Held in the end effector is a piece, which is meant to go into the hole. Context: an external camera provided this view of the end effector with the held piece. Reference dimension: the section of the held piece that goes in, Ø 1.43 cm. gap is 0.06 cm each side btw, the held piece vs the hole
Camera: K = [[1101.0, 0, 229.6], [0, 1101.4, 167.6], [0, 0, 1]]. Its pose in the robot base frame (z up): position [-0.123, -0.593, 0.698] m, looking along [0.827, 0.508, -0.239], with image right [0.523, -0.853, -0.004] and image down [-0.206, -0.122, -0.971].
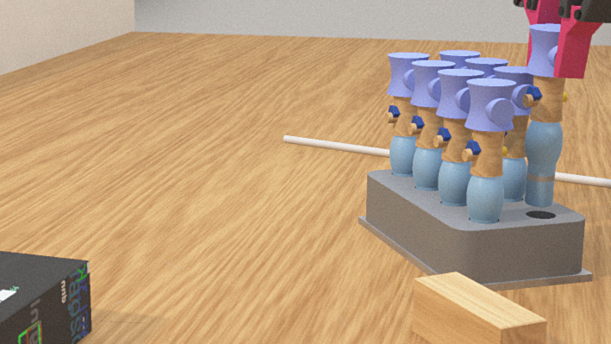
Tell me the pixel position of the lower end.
[538, 203]
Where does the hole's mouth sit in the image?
[540, 214]
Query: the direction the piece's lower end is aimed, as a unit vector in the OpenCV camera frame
[0.00, 0.96, 0.29]
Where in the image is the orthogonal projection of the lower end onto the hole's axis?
[541, 204]
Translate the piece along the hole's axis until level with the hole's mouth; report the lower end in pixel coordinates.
[537, 213]
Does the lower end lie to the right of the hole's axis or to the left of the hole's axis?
Left
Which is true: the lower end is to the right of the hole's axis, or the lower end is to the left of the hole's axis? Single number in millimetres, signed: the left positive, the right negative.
2
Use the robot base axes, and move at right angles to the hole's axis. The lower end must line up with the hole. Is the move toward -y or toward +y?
-y
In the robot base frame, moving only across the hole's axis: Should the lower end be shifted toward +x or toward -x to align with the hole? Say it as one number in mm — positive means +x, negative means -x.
-3
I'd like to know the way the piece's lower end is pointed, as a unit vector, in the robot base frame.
[0.04, 0.03, -1.00]
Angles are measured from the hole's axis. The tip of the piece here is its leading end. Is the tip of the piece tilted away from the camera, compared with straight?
Yes
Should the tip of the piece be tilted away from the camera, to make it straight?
No
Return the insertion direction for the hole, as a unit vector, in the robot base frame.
[0.00, 0.00, -1.00]
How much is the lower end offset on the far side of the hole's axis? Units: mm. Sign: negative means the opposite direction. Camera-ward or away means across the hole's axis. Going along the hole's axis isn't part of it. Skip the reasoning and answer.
3
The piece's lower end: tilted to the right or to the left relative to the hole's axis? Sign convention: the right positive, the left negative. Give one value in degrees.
-1
